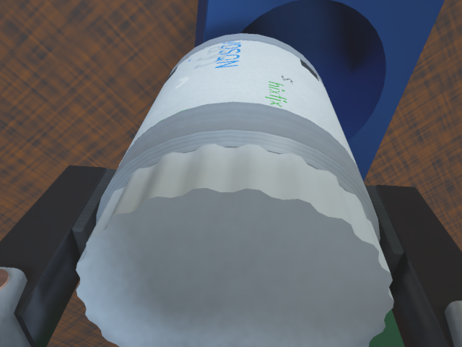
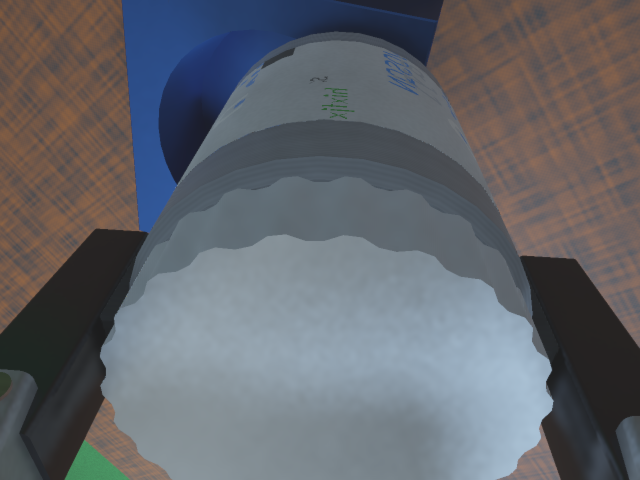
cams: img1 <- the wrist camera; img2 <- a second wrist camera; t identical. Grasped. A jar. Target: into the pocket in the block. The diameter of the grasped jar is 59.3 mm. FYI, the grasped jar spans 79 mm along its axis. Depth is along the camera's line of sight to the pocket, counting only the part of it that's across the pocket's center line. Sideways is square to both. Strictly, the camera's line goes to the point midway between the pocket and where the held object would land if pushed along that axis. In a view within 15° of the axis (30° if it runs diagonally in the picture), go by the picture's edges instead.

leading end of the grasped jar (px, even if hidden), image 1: x=243, y=117
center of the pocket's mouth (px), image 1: x=300, y=93
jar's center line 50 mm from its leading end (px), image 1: x=237, y=208
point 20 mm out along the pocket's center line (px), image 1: x=318, y=119
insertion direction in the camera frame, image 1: [-0.13, -0.60, 0.79]
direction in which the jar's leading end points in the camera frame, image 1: [0.06, -0.57, 0.82]
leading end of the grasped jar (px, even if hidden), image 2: x=337, y=152
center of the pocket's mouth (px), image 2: x=263, y=152
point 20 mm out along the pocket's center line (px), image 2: x=237, y=183
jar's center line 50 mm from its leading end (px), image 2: x=329, y=275
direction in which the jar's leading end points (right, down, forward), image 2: [0.06, -0.57, 0.82]
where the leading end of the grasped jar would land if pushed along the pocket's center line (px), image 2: x=342, y=142
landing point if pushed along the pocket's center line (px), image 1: x=240, y=109

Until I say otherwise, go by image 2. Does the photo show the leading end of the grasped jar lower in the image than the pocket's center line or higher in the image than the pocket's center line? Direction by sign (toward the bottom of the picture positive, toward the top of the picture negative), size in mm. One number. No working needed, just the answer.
-5.1

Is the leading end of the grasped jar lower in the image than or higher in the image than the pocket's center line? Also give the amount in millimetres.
higher, 5.1 mm

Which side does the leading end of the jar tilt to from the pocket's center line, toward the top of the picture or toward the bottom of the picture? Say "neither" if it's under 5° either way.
neither

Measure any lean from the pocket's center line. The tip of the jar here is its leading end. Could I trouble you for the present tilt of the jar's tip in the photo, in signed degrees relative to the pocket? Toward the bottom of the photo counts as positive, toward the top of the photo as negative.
-2°

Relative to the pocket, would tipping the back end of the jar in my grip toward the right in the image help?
No

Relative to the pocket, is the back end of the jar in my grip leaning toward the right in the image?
Yes

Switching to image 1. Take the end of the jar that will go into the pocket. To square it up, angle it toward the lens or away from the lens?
Toward the lens
